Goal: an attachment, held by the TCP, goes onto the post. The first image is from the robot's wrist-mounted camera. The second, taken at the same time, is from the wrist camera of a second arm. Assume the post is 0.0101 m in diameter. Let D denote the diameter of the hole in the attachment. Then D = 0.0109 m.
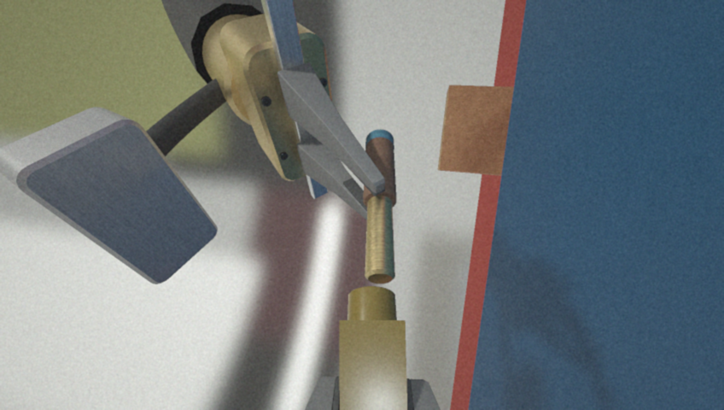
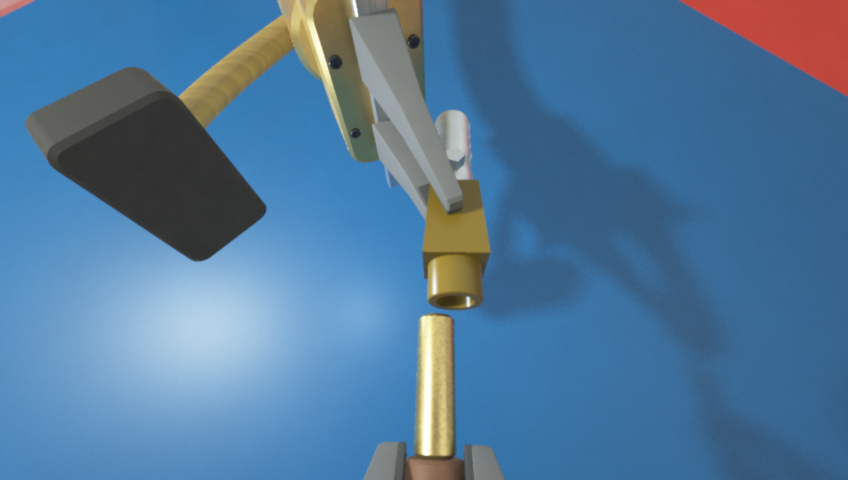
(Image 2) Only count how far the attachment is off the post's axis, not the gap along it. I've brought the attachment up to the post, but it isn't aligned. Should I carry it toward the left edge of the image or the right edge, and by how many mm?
The left edge, 5 mm
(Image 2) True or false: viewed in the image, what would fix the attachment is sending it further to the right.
False
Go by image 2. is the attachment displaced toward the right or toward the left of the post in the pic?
toward the right
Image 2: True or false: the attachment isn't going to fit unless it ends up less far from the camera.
False
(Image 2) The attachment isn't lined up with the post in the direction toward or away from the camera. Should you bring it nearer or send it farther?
Farther
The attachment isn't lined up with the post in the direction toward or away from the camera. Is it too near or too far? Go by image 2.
Too near
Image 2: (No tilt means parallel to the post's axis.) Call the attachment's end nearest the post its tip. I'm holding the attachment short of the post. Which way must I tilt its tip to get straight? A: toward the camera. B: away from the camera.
B
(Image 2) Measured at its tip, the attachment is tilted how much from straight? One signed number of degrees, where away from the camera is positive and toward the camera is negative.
-1.7°
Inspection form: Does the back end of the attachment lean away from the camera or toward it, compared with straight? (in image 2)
The back end leans 1.7° away from the camera.
